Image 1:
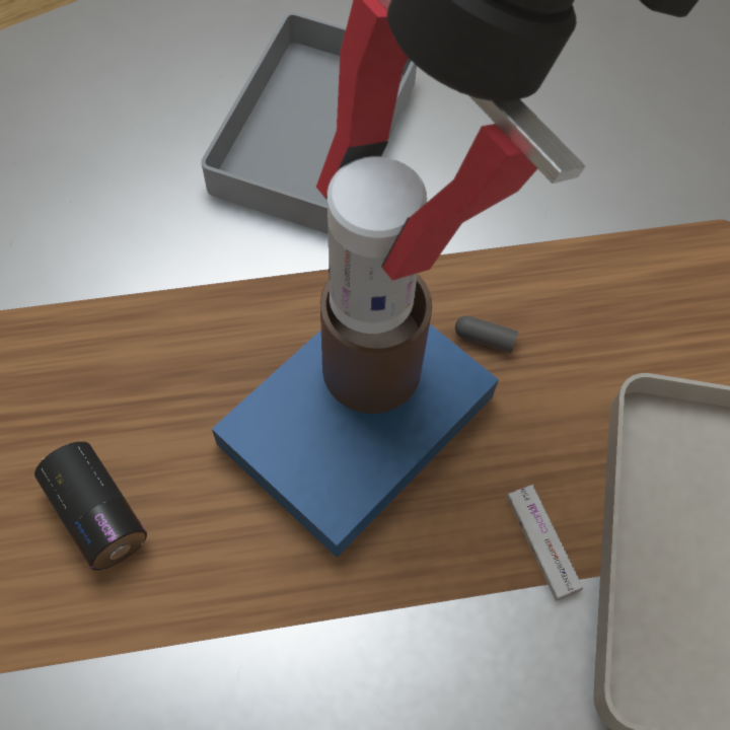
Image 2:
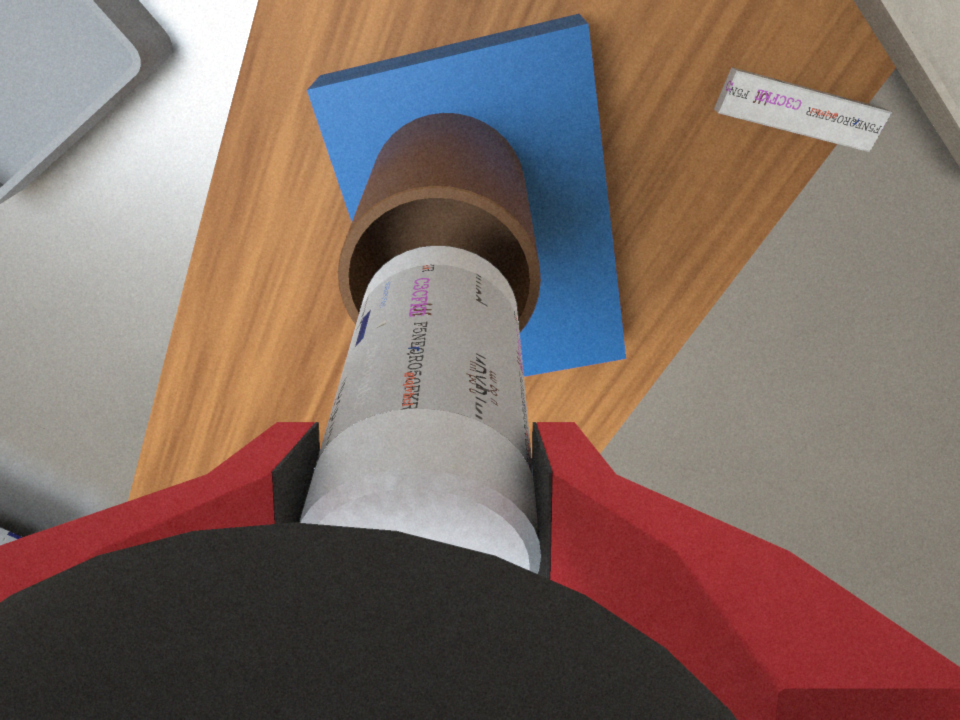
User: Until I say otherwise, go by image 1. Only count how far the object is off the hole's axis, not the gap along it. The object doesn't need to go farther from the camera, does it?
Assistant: Yes, it does.
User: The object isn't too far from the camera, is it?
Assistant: No, it isn't.
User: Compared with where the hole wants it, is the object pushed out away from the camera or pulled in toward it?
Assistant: Pulled in
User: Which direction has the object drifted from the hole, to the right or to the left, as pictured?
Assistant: It has drifted to the left.
